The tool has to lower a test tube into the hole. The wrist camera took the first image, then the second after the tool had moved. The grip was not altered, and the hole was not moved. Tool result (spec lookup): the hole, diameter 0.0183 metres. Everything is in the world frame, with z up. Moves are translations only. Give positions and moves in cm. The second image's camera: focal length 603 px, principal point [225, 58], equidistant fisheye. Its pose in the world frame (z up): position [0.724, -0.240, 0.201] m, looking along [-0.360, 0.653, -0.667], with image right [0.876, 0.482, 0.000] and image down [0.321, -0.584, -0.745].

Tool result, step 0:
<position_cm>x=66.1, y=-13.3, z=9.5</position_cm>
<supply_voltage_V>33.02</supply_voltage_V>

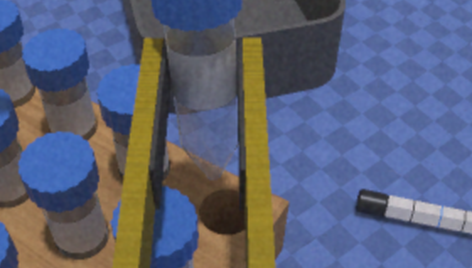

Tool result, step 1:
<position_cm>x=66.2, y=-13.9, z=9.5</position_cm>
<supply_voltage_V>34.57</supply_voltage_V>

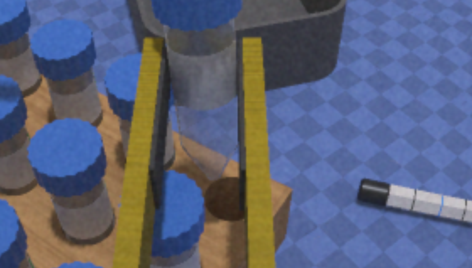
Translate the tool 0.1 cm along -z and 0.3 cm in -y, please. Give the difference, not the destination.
x=0.0, y=-0.3, z=-0.1
